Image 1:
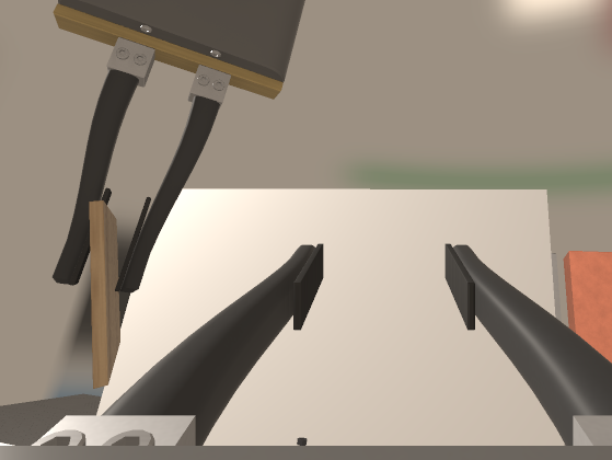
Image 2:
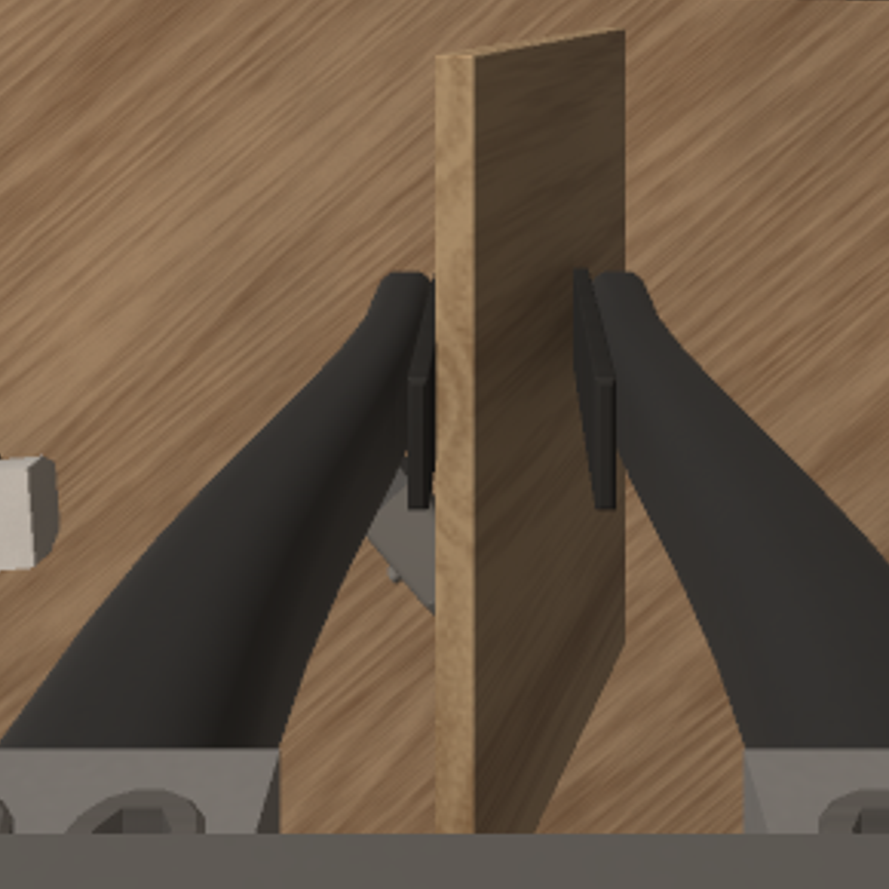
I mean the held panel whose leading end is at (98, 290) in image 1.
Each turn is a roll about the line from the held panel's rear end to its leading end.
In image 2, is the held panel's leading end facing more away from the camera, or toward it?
Away
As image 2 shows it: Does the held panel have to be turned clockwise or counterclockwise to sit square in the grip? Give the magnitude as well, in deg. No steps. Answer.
19° counterclockwise
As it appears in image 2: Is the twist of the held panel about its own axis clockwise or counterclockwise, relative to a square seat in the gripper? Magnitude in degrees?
19° clockwise
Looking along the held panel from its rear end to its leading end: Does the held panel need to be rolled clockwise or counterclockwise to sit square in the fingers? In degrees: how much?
19° counterclockwise
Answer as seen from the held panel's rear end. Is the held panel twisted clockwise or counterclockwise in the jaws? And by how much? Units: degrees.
19° clockwise
